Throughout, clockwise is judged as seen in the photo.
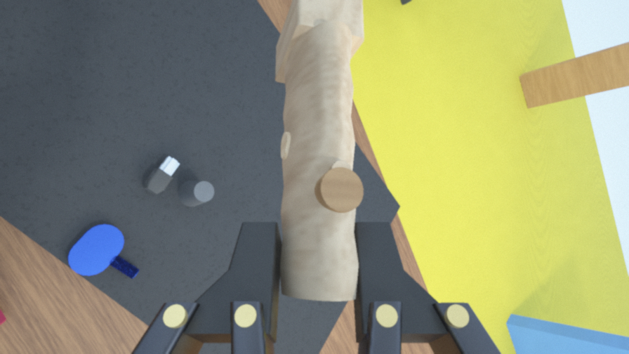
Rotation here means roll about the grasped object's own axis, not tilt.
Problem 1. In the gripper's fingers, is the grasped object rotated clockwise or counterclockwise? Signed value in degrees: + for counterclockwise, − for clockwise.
-18
